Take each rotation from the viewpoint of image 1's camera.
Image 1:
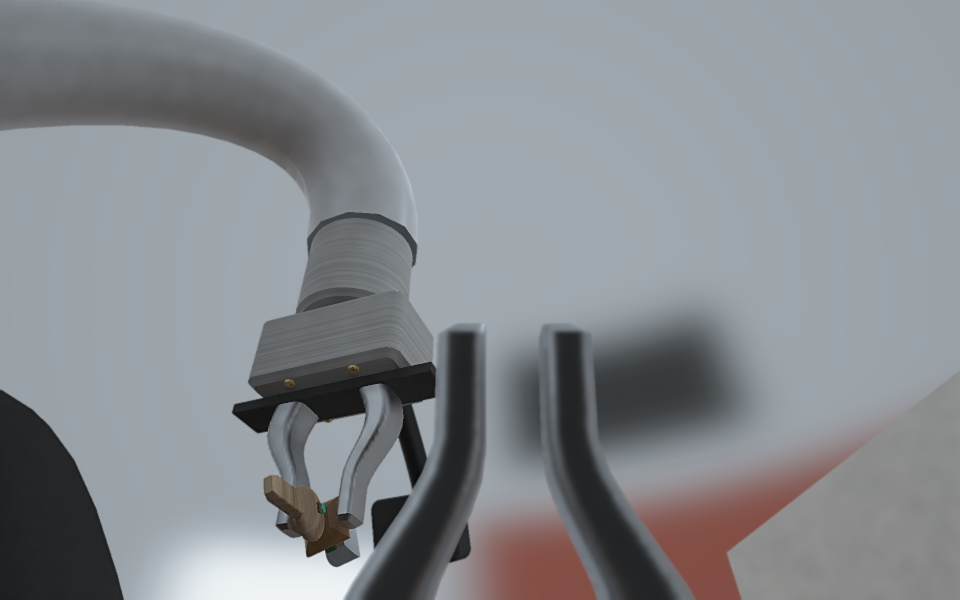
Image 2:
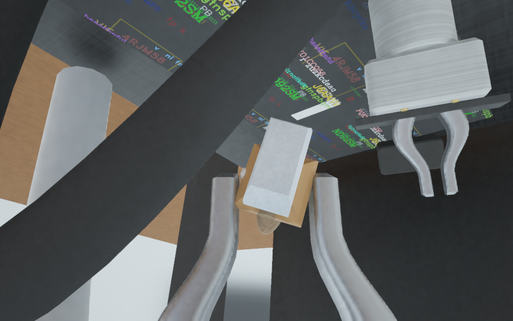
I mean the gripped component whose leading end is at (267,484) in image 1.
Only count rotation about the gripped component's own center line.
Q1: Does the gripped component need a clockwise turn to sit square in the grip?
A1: yes

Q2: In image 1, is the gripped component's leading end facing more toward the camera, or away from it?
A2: toward
